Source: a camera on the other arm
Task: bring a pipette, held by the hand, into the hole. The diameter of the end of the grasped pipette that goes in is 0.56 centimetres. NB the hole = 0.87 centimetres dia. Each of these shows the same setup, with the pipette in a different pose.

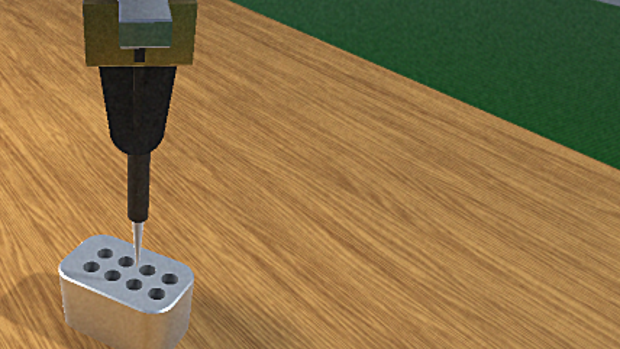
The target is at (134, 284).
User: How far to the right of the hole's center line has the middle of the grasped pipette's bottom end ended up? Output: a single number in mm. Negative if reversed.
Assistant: 1.4

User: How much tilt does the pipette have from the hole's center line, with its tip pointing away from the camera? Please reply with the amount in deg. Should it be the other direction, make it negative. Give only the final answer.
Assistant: 0

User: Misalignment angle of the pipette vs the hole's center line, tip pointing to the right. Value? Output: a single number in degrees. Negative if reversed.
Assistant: 0

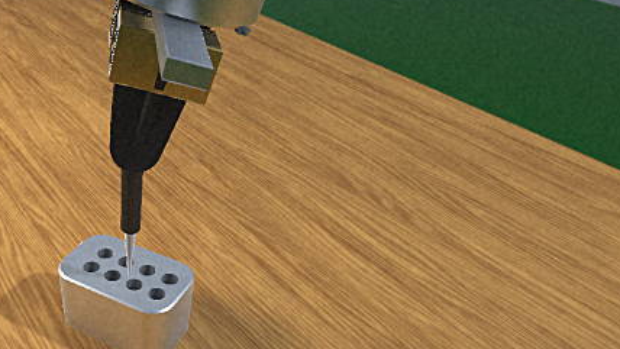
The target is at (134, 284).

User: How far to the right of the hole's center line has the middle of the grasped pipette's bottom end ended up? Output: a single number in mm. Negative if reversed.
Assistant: -2.6

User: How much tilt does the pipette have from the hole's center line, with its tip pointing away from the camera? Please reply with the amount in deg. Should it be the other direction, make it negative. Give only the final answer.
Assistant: 1

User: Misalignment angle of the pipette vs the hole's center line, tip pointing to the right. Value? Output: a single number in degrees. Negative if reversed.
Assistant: -1

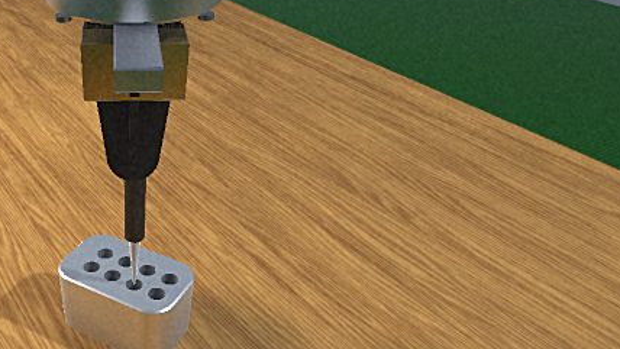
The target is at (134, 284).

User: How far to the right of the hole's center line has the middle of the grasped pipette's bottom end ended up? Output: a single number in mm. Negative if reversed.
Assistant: 0.0

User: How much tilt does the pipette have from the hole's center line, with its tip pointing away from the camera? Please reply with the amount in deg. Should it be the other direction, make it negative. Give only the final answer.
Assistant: 0

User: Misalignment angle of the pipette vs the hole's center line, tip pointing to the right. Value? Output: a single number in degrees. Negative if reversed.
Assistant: 0

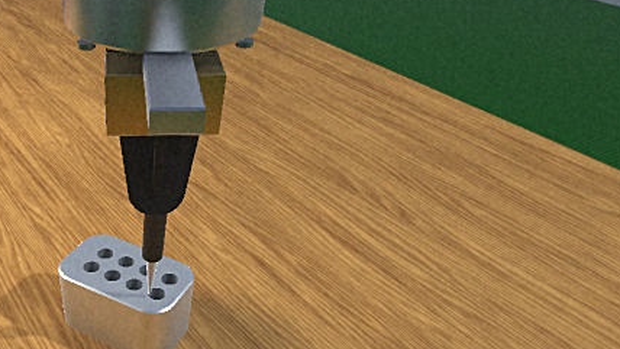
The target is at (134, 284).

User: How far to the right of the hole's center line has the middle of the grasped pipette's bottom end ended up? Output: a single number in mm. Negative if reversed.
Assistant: 7.4

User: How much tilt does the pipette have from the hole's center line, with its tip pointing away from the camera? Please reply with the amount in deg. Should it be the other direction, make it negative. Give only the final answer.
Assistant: 11

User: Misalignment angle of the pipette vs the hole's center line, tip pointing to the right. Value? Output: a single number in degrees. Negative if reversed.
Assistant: -1

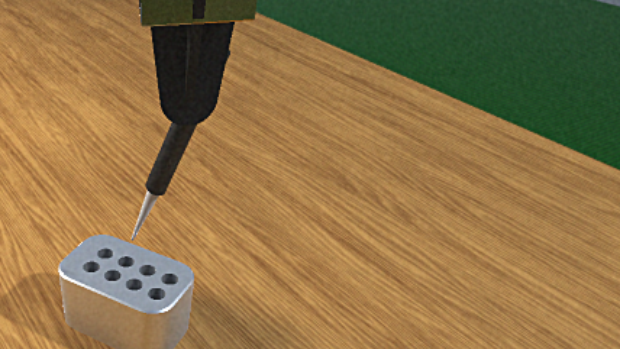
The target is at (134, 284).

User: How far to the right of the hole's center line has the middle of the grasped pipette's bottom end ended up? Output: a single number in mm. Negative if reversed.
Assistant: -1.0

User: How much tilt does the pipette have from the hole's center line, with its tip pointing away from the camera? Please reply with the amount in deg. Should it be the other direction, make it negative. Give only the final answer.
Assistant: 2

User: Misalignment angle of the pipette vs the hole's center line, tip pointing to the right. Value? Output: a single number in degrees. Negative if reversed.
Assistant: -20

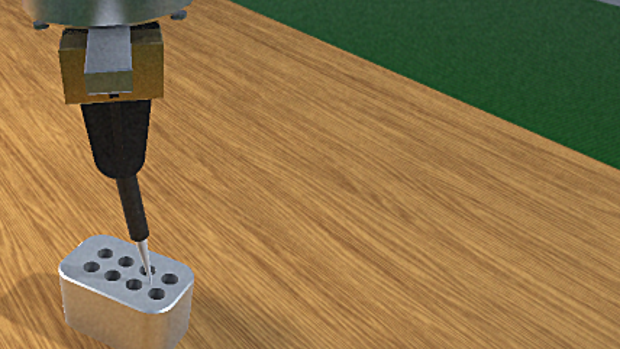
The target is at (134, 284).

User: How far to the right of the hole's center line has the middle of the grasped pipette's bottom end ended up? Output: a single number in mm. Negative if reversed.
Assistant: 8.4

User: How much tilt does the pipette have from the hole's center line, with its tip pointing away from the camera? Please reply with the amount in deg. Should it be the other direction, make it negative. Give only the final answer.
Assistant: -4

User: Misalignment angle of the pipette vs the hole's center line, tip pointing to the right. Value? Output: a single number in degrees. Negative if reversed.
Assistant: 13

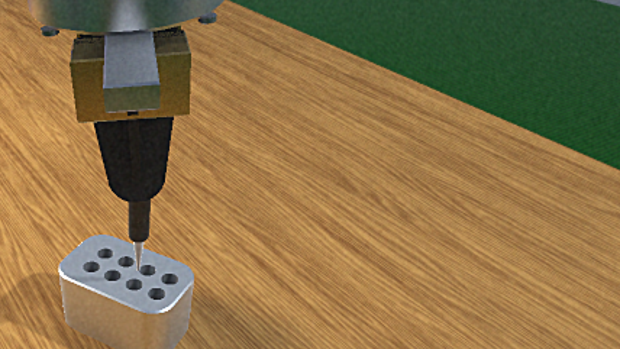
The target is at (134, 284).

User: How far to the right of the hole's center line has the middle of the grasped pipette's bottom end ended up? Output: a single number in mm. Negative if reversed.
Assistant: 1.9

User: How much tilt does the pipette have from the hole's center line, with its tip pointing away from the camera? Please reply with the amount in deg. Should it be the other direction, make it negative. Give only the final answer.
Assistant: 17

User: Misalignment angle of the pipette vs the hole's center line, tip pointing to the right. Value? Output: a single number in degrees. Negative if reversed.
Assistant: 0

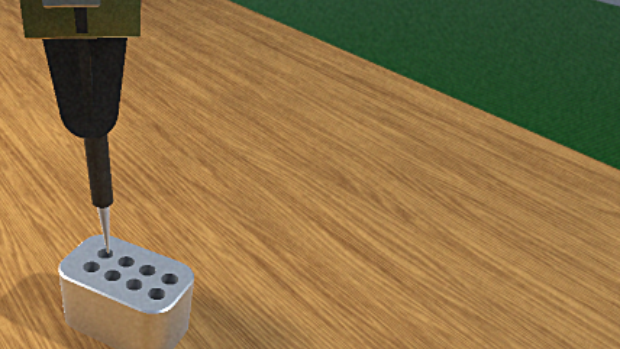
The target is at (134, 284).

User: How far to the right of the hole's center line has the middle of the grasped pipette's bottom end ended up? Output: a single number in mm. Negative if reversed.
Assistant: -12.0

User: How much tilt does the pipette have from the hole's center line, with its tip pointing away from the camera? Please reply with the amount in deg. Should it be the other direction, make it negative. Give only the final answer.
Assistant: 4

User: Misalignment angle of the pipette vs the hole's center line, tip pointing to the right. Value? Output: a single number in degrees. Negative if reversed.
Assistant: 3
